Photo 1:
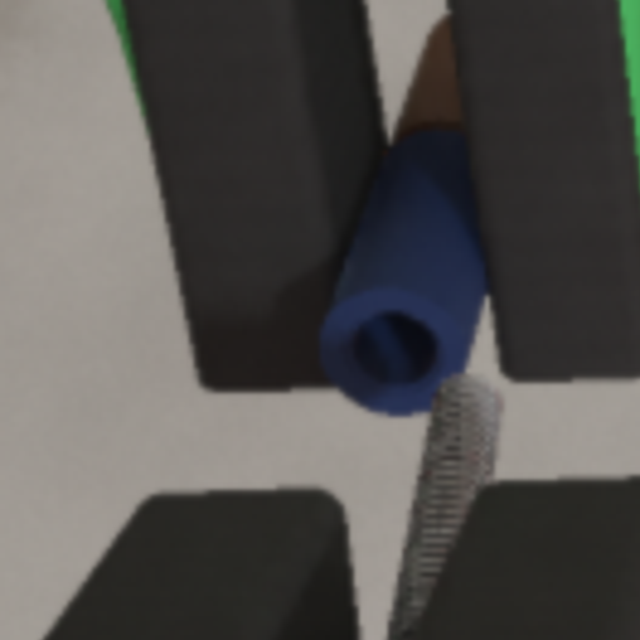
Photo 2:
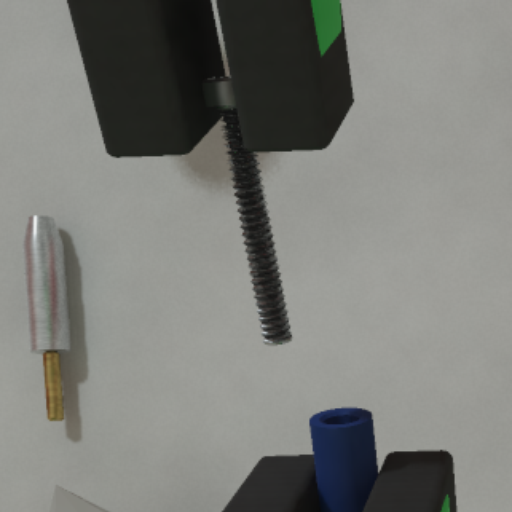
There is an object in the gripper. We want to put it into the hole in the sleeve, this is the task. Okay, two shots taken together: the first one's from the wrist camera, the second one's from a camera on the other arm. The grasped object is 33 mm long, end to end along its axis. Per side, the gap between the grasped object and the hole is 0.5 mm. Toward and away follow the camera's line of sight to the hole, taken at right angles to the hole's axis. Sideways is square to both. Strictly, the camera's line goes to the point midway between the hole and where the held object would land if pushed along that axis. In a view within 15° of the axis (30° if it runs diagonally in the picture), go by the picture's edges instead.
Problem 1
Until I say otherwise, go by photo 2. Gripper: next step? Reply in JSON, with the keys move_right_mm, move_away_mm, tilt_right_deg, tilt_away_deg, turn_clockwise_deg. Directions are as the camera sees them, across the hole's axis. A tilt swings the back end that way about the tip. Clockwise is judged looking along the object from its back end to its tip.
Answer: {"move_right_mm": 7.0, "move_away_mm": 1.5, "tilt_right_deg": 3, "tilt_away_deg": 0, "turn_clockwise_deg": 0}

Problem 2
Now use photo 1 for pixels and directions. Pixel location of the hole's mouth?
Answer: (393, 353)

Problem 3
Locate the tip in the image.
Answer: (468, 402)

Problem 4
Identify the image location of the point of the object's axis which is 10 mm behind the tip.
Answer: (452, 492)

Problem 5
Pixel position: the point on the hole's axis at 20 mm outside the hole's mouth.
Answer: (337, 531)

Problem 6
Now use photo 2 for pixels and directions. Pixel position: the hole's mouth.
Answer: (340, 417)

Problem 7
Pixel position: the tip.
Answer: (278, 341)

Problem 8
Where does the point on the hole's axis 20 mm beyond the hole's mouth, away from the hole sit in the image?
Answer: (324, 273)

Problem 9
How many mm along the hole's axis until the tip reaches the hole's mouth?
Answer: 11.9 mm

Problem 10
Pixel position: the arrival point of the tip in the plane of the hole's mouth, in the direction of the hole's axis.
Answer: (289, 426)

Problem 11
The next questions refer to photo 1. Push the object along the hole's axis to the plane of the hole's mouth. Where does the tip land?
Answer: (495, 302)
